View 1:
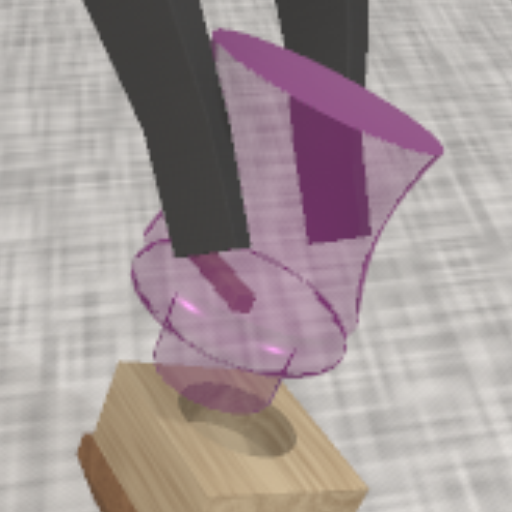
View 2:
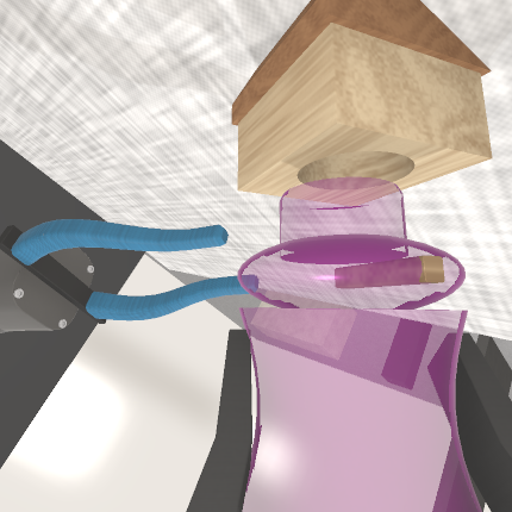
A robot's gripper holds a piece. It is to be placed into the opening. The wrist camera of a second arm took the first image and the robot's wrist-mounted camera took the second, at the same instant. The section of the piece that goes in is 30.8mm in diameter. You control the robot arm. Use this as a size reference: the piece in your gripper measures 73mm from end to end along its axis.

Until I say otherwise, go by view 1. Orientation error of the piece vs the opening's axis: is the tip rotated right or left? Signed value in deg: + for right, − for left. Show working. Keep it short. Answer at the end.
Tip at (213, 378)
50 mm back along its center line: (290, 193)
If it were straight, that would be at (290, 193)
The difference has a component of 0.4 px right
At about 4.7 px/mm, that's 0.4 / 4.7 = 0.1 mm
Its back end leans asin(0.1 / 50) = 0° that way
=> 0
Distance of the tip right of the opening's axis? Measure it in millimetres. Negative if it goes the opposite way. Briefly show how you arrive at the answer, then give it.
Tip at (213, 378), opening at (238, 418)
Gap along the axis ≈ 8.9 mm
Pushed straight in, it lands at (201, 407)
Its miss has a component of 39.2 px left
Scale that way ≈ 4.03 px/mm
Offset = 39.2 / 4.03 = 9.7 mm
=> -9.7
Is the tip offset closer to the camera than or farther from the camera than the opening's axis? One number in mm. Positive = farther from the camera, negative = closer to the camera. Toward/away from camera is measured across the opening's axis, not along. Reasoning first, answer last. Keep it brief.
View 1: tip at (213, 378), opening at (238, 418)
View 2: tip at (338, 195), opening at (353, 173)
Let g be the gap along the axis, d the offset away from view 1's camera, and s the offset to the right in view 1
s ≈ -9.7 mm
In view 1 it looks 6.5 mm out along the axis: 0.87 g + 0.49 d + 0.01 s = 6.5
In view 2 it looks -4.0 mm across the axis (right is positive): 0.98 d + 0.18 s = -4.0
Solving: g = 8.9 mm, d = -2.3 mm
=> -2.3
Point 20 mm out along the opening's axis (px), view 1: (267, 353)
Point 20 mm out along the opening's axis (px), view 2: (357, 242)
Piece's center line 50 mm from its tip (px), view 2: (349, 400)
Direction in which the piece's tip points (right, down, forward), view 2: [0.01, -0.98, 0.21]
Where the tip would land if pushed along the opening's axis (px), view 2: (336, 163)
